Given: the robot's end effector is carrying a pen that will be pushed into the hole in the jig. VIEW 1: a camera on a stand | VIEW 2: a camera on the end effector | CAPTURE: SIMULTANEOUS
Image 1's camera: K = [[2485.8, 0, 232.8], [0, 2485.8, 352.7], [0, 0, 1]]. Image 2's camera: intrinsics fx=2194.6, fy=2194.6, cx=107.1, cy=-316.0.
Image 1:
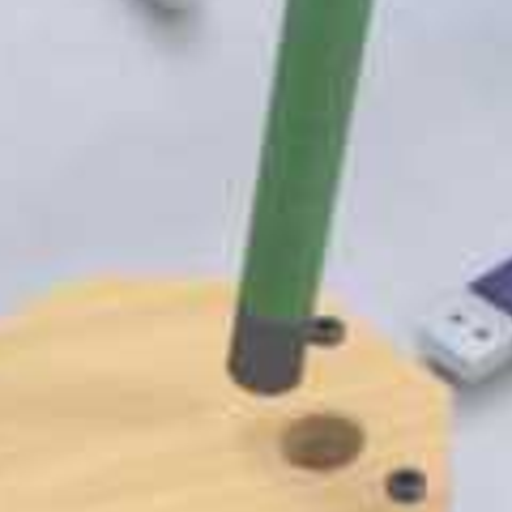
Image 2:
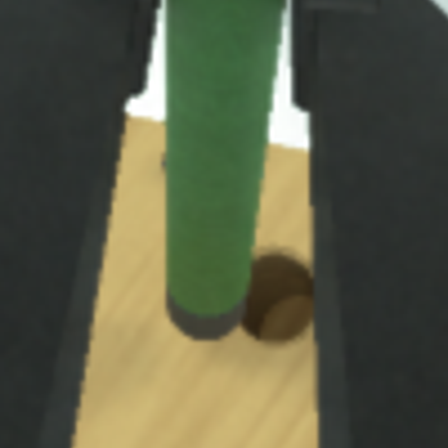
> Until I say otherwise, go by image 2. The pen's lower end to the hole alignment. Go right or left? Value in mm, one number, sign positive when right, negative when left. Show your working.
Leading end at (205, 302), hole at (273, 296)
Gap along the axis ≈ 8.1 mm
Pushed straight in, it lands at (215, 314)
Its miss has a component of 58.4 px left
Scale that way ≈ 8.38 px/mm
Offset = 58.4 / 8.38 = 7.0 mm
Final answer: +7.0
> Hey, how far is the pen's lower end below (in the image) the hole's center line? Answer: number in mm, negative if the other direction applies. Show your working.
Leading end at (205, 302), hole at (273, 296)
Gap along the axis ≈ 8.1 mm
Pushed straight in, it lands at (215, 314)
Its miss has a component of 15.3 px down in the image
Scale that way ≈ 8.64 px/mm
Offset = 15.3 / 8.64 = 1.8 mm
Final answer: +1.8
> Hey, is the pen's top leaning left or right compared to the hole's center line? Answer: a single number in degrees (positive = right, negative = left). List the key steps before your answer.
Leading end at (205, 302)
50 mm back along its center line: (213, 177)
If it were straight, that would be at (130, 211)
The difference has a component of 82.4 px right
At about 10.37 px/mm, that's 82.4 / 10.37 = 7.9 mm
Its top leans asin(7.9 / 50) = 9° that way, so its leading end points left
Final answer: +9
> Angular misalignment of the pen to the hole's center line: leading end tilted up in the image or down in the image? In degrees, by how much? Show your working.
Leading end at (205, 302)
50 mm back along its center line: (213, 177)
If it were straight, that would be at (130, 211)
The difference has a component of 32.8 px up in the image
At about 10.52 px/mm, that's 32.8 / 10.52 = 3.1 mm
Its top leans asin(3.1 / 50) = 4° that way, so its leading end points down in the image
Final answer: 4° down
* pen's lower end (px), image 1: (263, 375)
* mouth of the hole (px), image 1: (320, 437)
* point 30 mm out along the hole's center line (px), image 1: (314, 245)
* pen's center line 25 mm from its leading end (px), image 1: (291, 219)
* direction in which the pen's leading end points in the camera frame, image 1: [-0.12, 0.72, 0.68]
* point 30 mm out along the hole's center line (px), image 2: (240, 247)
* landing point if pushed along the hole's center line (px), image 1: (266, 424)
